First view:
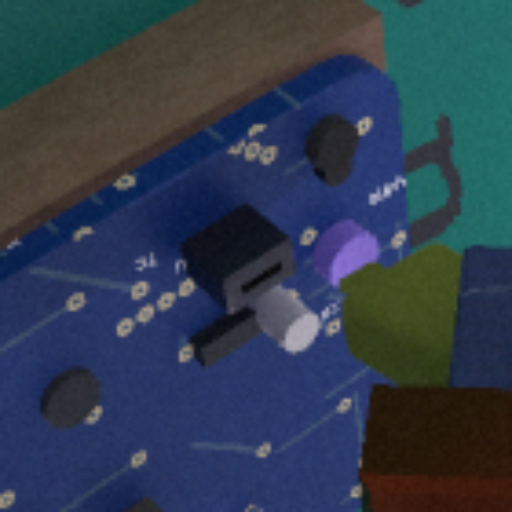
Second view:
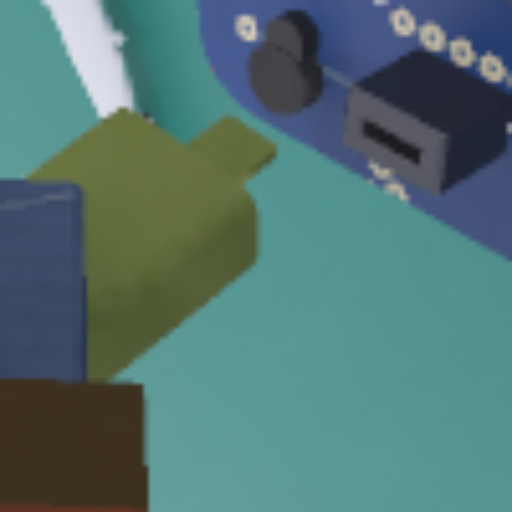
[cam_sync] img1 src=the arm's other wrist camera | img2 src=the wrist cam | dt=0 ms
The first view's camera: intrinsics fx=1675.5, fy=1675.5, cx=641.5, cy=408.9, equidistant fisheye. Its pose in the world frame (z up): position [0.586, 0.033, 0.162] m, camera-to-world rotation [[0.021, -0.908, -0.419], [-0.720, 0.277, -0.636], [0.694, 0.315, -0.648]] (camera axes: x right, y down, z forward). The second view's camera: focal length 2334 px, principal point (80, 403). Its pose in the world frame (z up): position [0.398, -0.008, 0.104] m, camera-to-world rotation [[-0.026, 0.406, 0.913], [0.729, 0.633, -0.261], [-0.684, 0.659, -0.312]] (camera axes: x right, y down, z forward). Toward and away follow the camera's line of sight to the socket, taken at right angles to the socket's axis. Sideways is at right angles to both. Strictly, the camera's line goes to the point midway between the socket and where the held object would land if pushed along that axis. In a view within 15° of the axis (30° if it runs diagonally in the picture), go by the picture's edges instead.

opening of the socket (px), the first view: (262, 278)
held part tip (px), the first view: (355, 274)
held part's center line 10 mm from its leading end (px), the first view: (421, 313)
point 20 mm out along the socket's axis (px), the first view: (396, 392)
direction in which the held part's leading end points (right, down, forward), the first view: [-0.72, -0.41, 0.56]
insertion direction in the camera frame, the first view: [-0.72, -0.55, 0.42]
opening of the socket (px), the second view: (390, 142)
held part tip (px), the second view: (253, 134)
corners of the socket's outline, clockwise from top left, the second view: (363, 119), (419, 150), (417, 166), (361, 135)
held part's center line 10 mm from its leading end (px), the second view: (147, 216)
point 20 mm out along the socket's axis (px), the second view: (182, 264)
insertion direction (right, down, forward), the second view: [0.71, -0.44, 0.56]
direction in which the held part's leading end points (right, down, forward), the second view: [0.71, -0.57, 0.41]
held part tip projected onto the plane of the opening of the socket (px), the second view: (312, 101)
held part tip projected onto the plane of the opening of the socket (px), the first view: (316, 243)
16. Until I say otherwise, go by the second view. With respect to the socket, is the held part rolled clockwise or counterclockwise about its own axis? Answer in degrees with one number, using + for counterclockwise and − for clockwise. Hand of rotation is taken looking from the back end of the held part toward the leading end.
-3.8
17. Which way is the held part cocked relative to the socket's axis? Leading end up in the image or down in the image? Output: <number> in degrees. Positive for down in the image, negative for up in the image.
-7.1
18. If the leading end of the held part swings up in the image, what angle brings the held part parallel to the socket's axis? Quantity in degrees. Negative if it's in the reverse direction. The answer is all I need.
-7.1
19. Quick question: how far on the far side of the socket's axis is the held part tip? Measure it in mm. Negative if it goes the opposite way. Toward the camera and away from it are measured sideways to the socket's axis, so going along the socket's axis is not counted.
4.6
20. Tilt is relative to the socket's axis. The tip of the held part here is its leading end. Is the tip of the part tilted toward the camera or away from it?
toward
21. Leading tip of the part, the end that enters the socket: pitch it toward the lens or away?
Away
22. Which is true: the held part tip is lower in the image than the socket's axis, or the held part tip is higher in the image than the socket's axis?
higher
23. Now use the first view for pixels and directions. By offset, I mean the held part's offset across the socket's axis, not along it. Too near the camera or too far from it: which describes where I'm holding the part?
Too far from it.
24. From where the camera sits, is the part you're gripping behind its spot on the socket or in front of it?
Behind
